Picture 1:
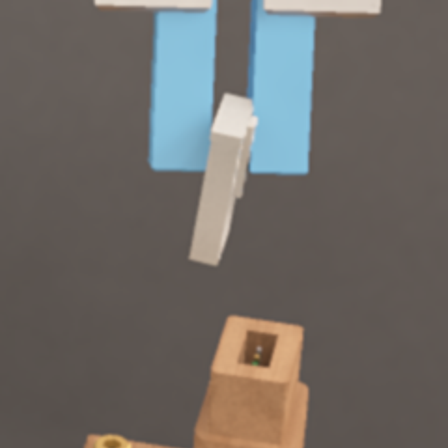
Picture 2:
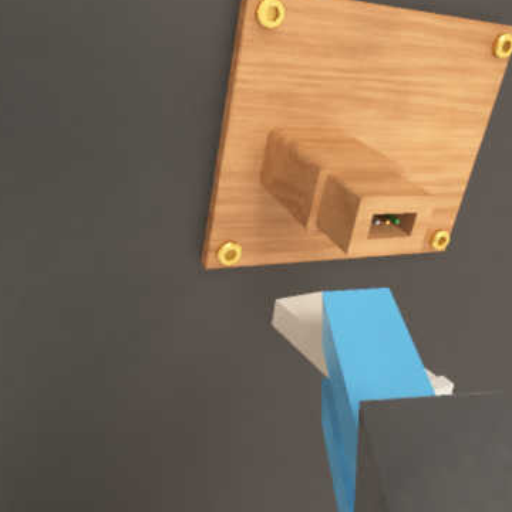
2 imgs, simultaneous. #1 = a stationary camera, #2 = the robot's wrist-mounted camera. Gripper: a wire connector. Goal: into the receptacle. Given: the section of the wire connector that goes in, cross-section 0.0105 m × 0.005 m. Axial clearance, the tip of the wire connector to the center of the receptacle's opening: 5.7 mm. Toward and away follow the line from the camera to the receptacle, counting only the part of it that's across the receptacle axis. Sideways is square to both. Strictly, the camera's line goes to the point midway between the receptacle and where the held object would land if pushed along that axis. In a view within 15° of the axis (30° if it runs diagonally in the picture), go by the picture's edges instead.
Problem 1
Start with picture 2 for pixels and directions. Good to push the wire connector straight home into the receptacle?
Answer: No. Tilt the wire connector's rear end 9° down in the image, pivoting on its tip. Shift the wire connector 24 mm up in the image and 9 mm away from the camera. Then slide it straight in.
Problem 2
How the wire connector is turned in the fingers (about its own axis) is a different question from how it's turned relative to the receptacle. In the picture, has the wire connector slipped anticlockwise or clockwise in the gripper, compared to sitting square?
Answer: clockwise
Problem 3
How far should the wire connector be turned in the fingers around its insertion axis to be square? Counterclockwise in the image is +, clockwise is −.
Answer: 15°
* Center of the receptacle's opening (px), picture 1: (257, 348)
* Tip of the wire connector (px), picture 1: (208, 246)
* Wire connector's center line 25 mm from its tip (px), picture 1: (230, 134)
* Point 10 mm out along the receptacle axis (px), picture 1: (262, 299)
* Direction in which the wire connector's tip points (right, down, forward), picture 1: [-0.09, 0.80, 0.59]
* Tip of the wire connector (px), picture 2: (296, 306)
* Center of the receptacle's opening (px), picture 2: (392, 225)
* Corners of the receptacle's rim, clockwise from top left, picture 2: (373, 214), (417, 212), (410, 236), (366, 239)
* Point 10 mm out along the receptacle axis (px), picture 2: (426, 251)
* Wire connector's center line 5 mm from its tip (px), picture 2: (313, 321)
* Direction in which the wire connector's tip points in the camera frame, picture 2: [-0.49, -0.27, 0.83]
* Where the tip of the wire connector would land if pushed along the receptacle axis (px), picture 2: (282, 289)
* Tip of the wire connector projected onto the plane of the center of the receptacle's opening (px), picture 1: (206, 274)
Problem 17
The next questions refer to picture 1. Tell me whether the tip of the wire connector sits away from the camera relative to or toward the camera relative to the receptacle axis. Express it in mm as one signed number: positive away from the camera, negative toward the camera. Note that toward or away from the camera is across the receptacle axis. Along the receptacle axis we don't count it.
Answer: 24
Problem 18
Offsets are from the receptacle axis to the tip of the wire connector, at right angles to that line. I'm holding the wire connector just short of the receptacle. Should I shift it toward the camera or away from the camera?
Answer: I should shift it toward the camera.
